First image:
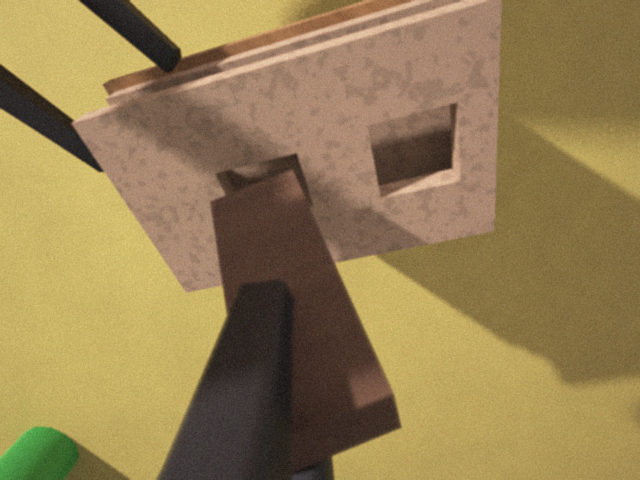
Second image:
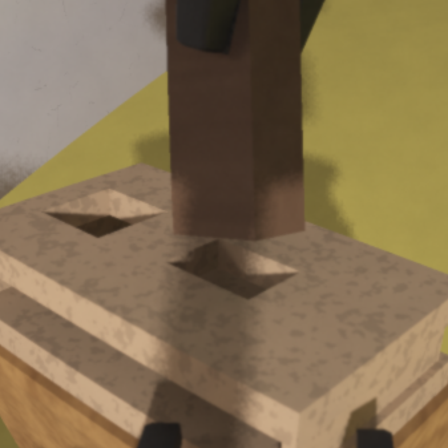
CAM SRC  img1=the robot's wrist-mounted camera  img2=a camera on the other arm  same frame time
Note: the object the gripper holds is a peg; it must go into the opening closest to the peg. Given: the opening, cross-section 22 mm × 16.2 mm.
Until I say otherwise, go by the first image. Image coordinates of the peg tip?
(261, 208)

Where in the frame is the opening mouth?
(266, 190)

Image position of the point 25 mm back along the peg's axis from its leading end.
(284, 281)

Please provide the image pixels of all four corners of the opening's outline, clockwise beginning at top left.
(215, 173), (296, 152), (313, 206), (238, 223)

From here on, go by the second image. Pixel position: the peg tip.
(238, 232)

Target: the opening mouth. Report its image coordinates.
(232, 266)

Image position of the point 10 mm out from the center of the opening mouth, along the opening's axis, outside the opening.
(234, 220)

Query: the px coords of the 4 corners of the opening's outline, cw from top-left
(164, 261), (218, 238), (300, 271), (248, 299)

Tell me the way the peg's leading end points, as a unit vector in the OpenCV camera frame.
[0.02, 0.98, 0.21]

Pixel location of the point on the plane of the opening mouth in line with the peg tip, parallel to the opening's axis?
(236, 266)

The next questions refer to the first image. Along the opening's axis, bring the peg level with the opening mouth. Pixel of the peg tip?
(264, 193)

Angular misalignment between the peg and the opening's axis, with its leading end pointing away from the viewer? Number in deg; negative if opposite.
-1

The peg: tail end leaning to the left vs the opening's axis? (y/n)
no

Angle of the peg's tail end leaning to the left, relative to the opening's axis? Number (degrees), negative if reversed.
-17

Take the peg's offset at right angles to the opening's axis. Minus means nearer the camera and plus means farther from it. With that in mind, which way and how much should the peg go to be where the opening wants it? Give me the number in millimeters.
-0.9 mm

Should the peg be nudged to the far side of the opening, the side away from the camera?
No

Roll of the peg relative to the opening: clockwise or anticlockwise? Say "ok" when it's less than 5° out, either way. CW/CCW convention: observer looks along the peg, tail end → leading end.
ok

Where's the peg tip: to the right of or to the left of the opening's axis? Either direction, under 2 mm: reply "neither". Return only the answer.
neither

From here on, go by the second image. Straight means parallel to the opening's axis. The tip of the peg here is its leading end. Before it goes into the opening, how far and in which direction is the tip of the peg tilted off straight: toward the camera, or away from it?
17° toward the camera

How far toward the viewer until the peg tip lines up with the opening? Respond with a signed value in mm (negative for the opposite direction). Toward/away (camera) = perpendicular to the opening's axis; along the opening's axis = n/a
+0.2
